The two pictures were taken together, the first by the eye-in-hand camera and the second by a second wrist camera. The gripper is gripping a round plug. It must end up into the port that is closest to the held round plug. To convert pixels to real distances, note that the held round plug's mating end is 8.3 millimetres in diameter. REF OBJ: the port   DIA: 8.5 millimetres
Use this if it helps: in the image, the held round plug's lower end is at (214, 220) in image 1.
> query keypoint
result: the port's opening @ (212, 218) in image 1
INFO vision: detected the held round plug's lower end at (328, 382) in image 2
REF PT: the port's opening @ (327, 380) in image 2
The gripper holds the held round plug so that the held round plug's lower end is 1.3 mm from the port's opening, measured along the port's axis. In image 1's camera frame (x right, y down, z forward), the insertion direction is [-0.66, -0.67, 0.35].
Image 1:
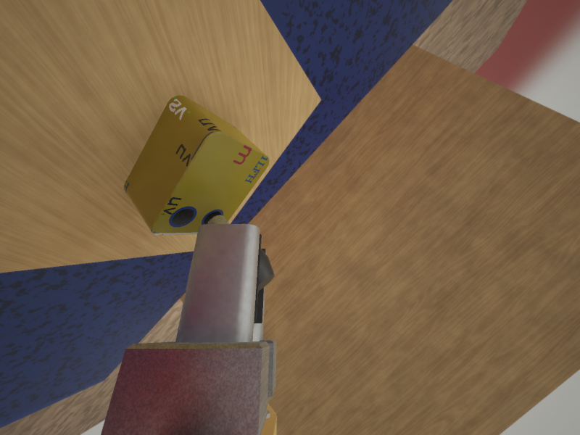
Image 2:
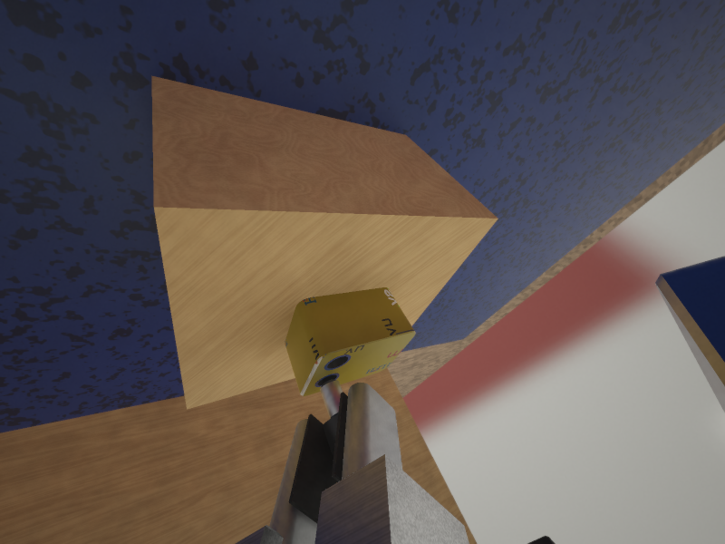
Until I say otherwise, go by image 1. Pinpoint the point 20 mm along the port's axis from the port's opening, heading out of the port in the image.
(238, 250)
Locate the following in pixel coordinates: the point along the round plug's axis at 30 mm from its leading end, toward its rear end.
(254, 270)
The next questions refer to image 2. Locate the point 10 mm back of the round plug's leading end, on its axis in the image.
(337, 406)
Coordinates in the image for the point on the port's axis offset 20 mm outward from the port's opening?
(345, 430)
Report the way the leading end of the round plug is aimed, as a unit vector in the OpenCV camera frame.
[-0.42, -0.72, 0.55]
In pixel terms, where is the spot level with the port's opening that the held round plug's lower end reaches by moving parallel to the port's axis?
(327, 380)
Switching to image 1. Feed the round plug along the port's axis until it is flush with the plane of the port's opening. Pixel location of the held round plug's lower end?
(212, 218)
